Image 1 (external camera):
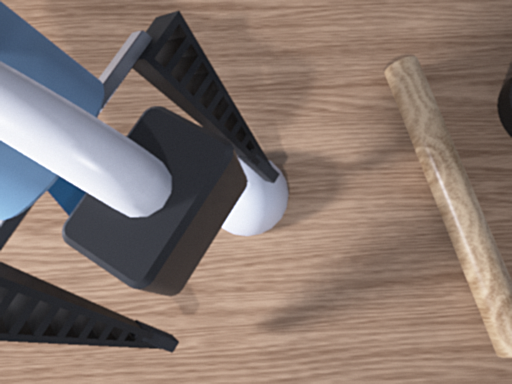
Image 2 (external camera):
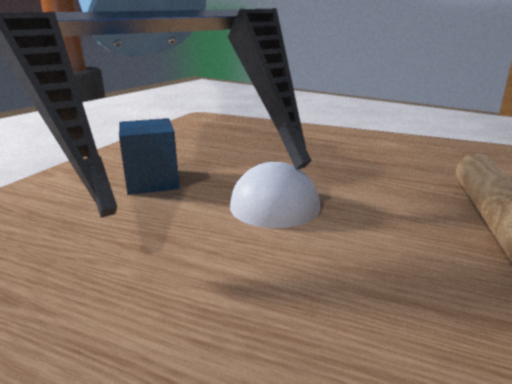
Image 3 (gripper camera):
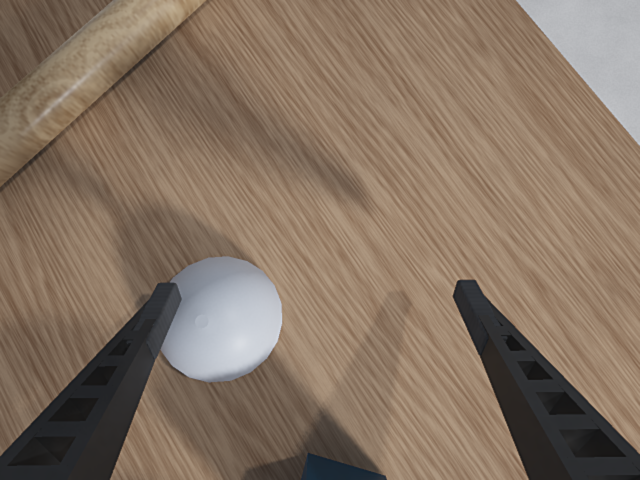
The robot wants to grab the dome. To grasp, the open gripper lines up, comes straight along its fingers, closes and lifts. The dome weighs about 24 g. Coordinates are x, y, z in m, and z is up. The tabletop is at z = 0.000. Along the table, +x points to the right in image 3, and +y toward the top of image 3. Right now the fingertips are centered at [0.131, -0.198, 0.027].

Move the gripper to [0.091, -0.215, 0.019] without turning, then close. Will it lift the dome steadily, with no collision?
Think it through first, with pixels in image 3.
Open fingertips: [80, 337] and [345, 334]
Their height above the table: 0.019 m
Way in: clear.
The fingers overlap it by 0.008 m from their tips.
They meet a corner or a slope.
That's too steep for friction to hold.
Answer: No.
